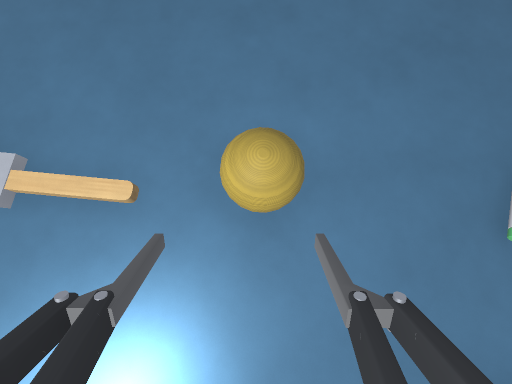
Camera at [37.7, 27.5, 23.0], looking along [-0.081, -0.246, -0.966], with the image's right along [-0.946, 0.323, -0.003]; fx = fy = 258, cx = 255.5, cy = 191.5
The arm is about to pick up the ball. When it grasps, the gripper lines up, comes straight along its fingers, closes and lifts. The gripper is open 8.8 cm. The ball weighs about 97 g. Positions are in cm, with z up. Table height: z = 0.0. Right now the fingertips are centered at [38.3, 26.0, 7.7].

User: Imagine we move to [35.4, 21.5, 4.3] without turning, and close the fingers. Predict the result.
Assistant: It's held firmly, and lifts cleanly.
